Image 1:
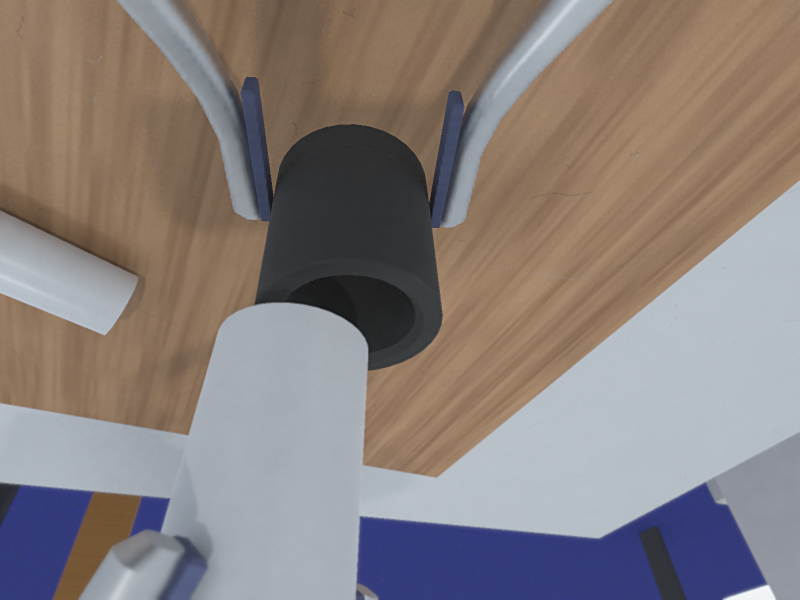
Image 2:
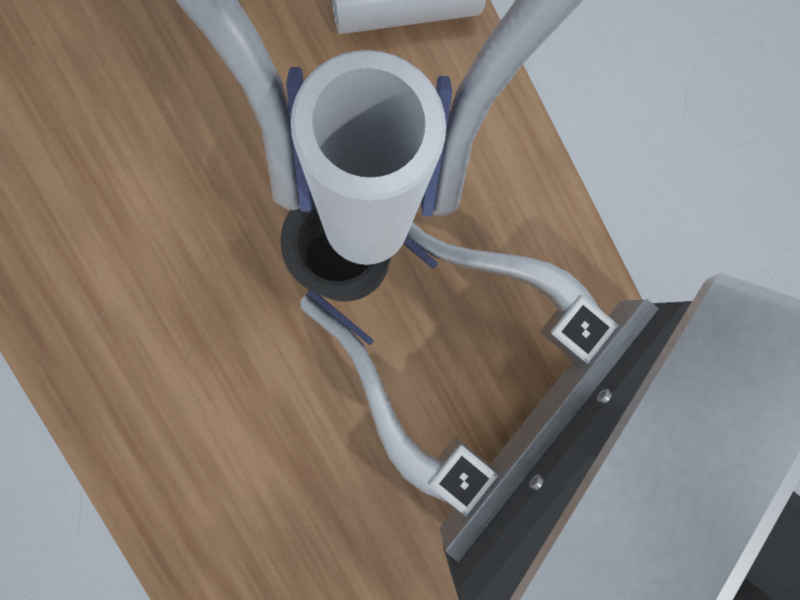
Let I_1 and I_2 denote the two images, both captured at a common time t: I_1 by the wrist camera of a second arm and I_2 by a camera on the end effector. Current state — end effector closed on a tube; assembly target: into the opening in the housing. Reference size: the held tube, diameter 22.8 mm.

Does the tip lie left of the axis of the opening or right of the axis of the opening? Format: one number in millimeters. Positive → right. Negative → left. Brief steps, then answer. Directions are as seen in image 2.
Tip at (366, 222), opening at (337, 240)
Gap along the axis ≈ 7.8 mm
Pushed straight in, it lands at (367, 228)
Its miss has a component of 29.9 px right
Scale that way ≈ 3.51 px/mm
Offset = 29.9 / 3.51 = 8.5 mm
=> +8.5

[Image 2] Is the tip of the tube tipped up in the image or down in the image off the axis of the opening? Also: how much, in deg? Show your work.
Tip at (366, 222)
50 mm back along its center line: (368, 154)
If it were straight, that would be at (361, 166)
The difference has a component of 12.0 px up in the image
At about 5.79 px/mm, that's 12.0 / 5.79 = 2.1 mm
Its tail end leans asin(2.1 / 50) = 2° that way, so its tip points down in the image
=> Down, 2°

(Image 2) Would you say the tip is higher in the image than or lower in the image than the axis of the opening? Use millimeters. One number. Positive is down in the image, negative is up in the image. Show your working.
Tip at (366, 222), opening at (337, 240)
Gap along the axis ≈ 7.8 mm
Pushed straight in, it lands at (367, 228)
Its miss has a component of 13.1 px up in the image
Scale that way ≈ 3.47 px/mm
Offset = 13.1 / 3.47 = 3.8 mm
=> -3.8
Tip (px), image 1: (294, 348)
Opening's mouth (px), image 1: (349, 324)
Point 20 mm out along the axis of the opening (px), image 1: (346, 435)
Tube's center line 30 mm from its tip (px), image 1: (258, 565)
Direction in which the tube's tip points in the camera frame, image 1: [0.00, -0.78, 0.63]
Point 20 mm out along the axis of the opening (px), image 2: (330, 228)
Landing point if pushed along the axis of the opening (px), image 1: (298, 308)

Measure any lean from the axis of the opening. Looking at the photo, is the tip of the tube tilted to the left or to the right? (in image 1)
To the right.

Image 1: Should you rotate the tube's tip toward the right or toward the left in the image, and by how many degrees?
Toward the left, 3°
